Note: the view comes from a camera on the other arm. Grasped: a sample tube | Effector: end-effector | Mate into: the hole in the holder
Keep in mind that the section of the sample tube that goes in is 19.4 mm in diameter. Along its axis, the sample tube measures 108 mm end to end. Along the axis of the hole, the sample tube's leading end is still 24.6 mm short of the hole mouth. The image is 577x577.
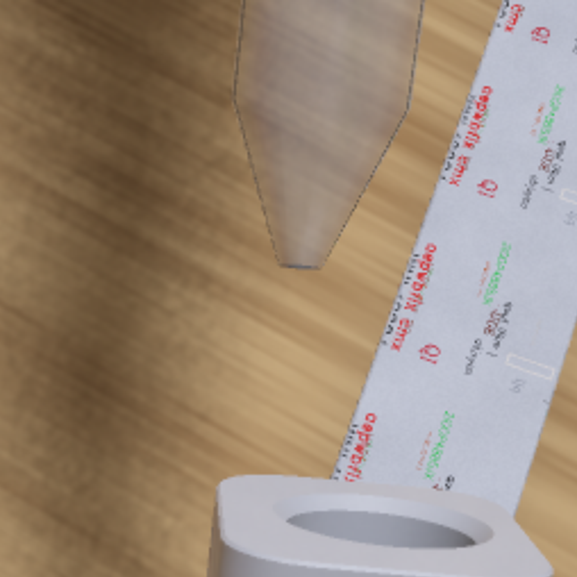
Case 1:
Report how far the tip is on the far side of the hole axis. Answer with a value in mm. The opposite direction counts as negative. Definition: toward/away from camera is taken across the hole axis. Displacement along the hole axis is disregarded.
+14.4
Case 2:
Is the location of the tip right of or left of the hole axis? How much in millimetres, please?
left, 12.5 mm
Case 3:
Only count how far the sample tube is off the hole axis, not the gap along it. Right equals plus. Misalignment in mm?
-12.5 mm
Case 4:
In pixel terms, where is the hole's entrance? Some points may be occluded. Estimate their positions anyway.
[381, 519]
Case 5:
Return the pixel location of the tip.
[300, 267]
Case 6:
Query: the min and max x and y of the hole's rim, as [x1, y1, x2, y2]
[287, 497, 478, 544]
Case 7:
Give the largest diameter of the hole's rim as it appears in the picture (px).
193 px
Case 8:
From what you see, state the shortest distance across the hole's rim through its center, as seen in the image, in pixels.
42 px
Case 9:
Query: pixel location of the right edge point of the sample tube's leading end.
[321, 268]
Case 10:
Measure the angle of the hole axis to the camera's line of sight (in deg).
77.2°
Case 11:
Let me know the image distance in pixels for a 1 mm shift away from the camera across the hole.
2.1
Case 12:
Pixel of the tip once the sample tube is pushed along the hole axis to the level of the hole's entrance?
[273, 480]
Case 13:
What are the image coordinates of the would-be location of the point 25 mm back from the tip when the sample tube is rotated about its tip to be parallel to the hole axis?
[328, 30]
